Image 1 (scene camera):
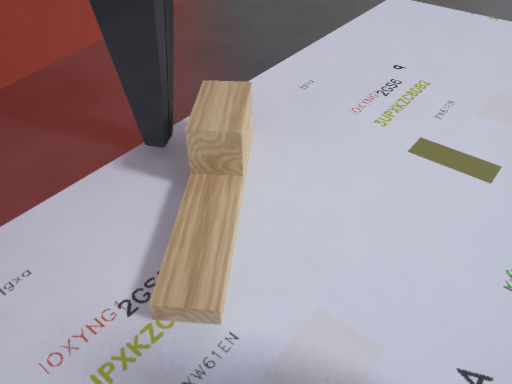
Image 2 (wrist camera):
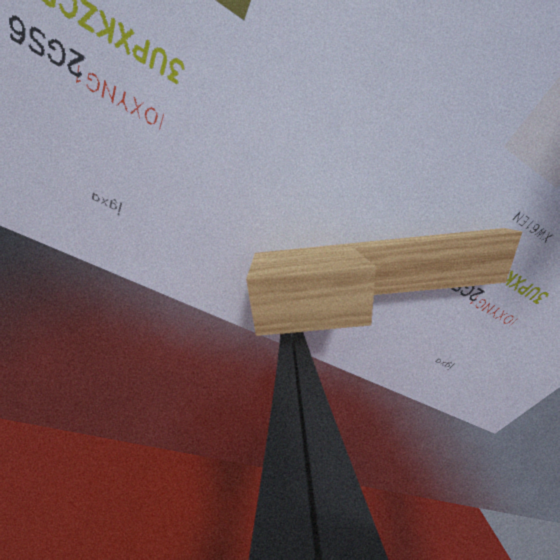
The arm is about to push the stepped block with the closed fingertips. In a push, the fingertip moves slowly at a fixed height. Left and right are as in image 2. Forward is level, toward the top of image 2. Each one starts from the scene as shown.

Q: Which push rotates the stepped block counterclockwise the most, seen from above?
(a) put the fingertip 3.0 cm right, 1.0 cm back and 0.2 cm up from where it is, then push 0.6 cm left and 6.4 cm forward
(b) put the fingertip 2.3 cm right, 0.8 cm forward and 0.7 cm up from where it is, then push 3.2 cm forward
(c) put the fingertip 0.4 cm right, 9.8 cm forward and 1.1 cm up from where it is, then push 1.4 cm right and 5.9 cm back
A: (c)

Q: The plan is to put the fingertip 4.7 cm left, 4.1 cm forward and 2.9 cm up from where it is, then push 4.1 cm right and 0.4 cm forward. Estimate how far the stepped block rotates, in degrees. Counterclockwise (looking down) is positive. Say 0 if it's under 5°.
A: 0

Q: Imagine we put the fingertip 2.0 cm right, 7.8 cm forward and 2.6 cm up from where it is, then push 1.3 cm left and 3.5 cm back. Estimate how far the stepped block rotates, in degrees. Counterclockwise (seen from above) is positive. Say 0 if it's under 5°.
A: 17

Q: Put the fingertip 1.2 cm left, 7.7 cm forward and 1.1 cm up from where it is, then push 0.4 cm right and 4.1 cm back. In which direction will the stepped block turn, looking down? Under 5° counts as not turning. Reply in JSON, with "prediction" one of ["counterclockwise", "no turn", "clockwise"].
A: {"prediction": "counterclockwise"}

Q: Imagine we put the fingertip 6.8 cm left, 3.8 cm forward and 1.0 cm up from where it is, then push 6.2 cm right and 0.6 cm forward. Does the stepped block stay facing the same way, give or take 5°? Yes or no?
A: Yes

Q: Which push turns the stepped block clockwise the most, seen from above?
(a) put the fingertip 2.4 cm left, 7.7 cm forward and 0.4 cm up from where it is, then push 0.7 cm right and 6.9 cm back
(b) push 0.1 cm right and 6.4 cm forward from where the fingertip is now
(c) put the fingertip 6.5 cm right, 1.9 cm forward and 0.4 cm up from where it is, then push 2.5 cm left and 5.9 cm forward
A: (b)

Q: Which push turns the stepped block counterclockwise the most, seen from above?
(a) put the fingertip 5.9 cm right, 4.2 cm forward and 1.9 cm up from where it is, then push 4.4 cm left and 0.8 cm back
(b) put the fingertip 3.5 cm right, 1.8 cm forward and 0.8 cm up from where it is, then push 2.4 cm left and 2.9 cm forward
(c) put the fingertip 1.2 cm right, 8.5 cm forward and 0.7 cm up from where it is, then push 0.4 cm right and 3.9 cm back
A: (c)
